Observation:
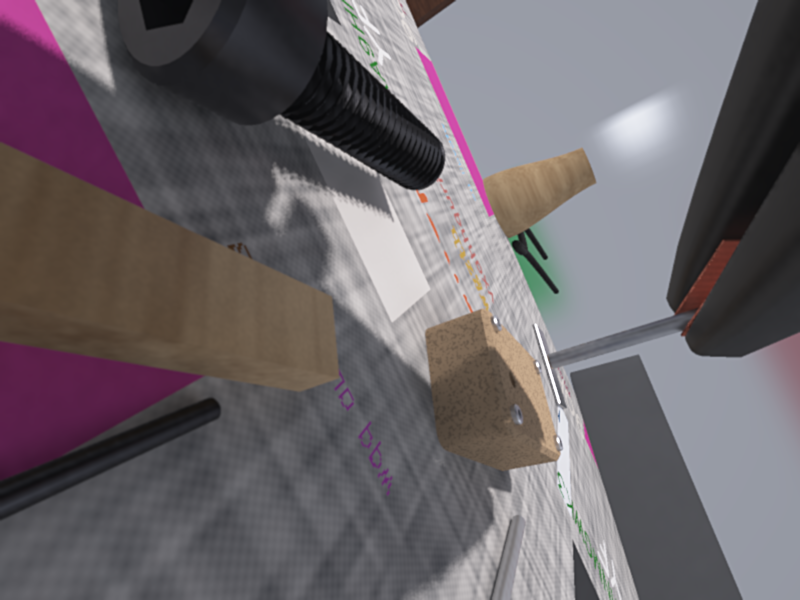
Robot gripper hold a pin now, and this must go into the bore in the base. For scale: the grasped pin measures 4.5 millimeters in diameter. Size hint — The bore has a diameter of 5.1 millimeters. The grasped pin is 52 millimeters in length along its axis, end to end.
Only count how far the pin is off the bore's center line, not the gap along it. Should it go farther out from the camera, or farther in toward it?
Farther in toward the camera, 2.6 mm.

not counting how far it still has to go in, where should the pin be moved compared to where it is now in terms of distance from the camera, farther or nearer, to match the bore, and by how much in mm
nearer, 2.6 mm
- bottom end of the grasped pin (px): [549, 362]
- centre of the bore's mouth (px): [512, 379]
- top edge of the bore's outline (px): [509, 371]
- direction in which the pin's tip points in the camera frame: [-0.86, 0.35, 0.37]
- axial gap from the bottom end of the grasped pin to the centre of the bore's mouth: 11.3 mm
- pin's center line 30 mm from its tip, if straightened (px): [661, 330]
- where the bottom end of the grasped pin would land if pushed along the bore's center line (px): [512, 372]
